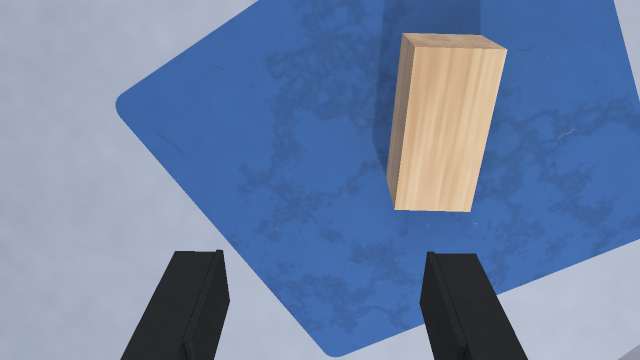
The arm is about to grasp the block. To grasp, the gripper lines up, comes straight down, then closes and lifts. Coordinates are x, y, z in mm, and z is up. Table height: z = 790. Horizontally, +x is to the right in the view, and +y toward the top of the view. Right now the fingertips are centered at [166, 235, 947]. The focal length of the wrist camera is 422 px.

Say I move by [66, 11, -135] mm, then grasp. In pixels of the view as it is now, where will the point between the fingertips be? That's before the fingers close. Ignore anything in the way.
[441, 102]

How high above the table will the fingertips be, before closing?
21 mm

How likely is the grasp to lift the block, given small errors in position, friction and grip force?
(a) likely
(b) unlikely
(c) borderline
a
